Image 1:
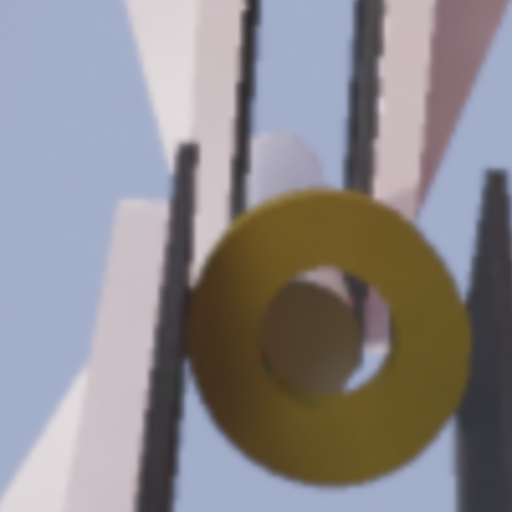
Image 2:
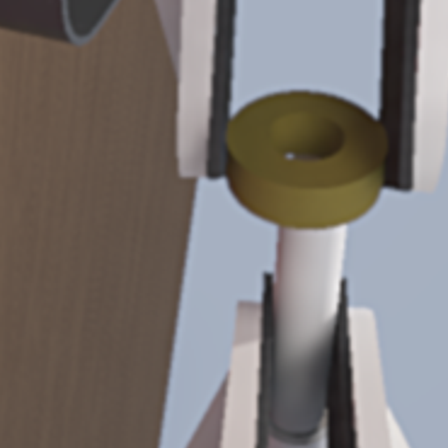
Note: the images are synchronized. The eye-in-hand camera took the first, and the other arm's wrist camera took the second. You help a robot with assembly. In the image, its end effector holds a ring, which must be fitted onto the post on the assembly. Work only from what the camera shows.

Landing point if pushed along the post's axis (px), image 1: (324, 325)
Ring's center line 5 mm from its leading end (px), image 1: (327, 339)
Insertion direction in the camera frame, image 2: [0.01, 0.84, 0.55]
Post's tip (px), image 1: (300, 342)
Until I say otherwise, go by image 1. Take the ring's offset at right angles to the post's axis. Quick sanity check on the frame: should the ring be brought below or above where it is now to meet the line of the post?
Below
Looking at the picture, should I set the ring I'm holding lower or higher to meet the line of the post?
lower
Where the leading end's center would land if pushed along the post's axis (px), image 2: (303, 179)
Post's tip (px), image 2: (316, 173)
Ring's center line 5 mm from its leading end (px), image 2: (306, 138)
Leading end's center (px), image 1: (324, 325)
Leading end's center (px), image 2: (303, 178)
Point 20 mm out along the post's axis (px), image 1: (309, 410)
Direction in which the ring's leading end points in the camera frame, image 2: [0.01, 0.84, 0.55]
